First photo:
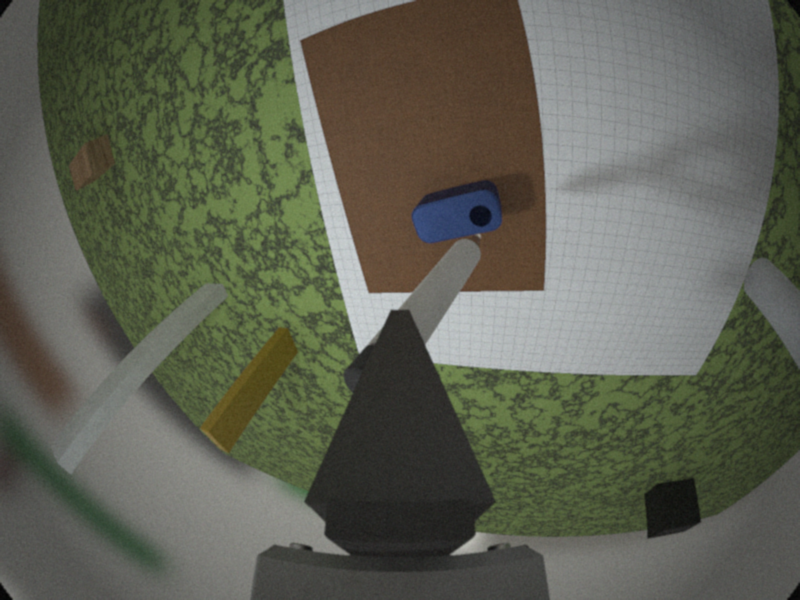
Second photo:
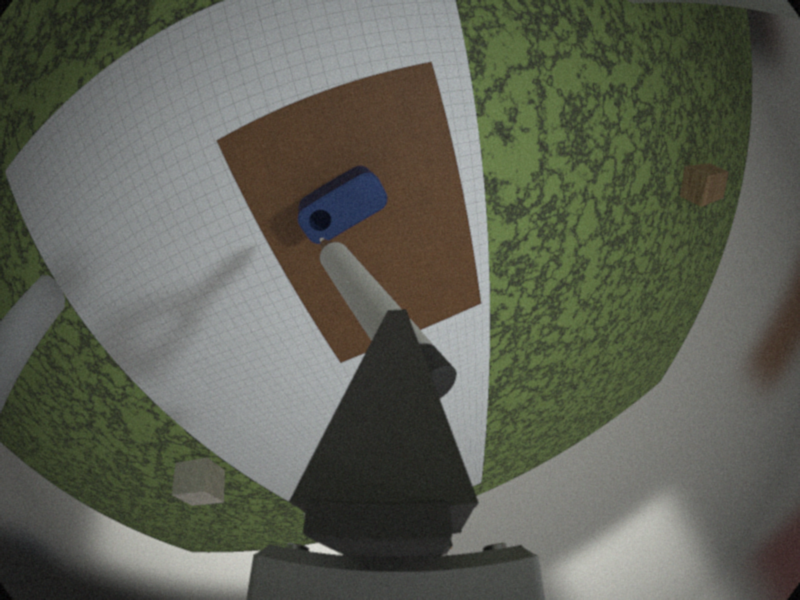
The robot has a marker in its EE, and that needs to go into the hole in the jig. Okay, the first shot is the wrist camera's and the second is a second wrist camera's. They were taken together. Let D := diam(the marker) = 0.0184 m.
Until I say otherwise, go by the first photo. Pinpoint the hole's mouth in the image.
(480, 216)
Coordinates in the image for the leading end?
(479, 234)
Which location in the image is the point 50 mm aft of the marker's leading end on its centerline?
(457, 265)
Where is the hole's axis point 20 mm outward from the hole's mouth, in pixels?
(479, 224)
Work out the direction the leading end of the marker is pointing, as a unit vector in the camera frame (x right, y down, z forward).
[0.47, -0.52, 0.72]
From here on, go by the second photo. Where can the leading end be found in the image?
(321, 239)
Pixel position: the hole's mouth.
(320, 220)
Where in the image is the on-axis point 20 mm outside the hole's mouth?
(321, 228)
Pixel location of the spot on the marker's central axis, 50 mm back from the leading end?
(342, 267)
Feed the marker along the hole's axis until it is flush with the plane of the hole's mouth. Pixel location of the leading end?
(318, 220)
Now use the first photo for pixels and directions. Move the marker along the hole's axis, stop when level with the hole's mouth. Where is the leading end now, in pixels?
(481, 216)
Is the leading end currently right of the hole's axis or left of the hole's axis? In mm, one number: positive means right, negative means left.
1.0
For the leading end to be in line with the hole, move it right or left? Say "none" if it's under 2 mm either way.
none
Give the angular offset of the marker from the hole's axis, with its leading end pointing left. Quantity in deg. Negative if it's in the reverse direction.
-12
